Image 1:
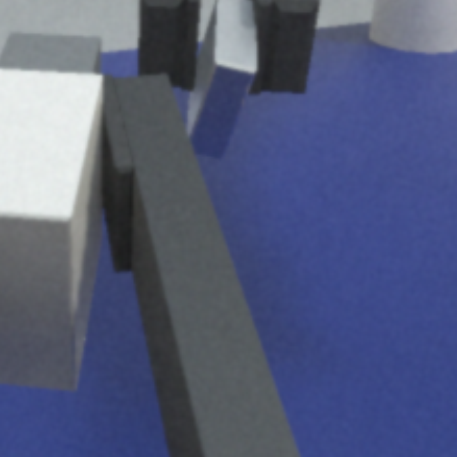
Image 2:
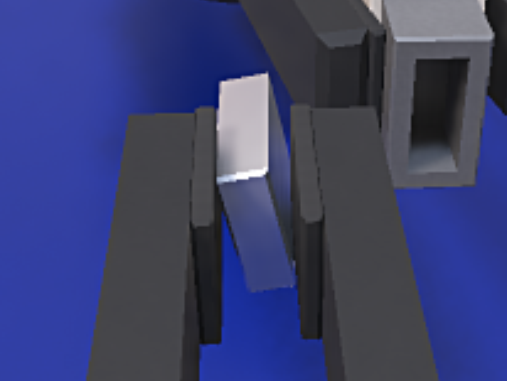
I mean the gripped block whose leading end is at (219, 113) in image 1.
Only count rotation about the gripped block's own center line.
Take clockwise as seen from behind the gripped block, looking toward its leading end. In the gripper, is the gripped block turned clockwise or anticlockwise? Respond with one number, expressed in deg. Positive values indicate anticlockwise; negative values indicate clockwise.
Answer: 11

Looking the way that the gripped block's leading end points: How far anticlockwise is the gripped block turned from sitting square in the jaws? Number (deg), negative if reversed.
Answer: 11

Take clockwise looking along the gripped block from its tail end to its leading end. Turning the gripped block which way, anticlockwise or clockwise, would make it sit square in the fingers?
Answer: Clockwise

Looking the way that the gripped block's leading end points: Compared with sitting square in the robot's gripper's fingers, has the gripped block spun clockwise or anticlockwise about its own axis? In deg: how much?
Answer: 11° anticlockwise
